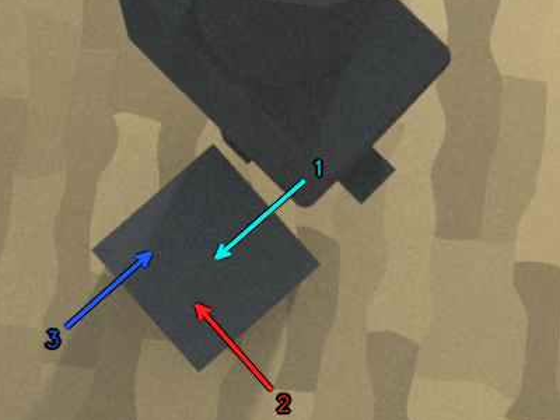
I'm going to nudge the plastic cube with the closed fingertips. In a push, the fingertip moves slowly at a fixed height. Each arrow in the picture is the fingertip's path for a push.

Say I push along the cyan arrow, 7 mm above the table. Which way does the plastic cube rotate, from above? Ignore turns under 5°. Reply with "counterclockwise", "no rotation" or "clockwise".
no rotation
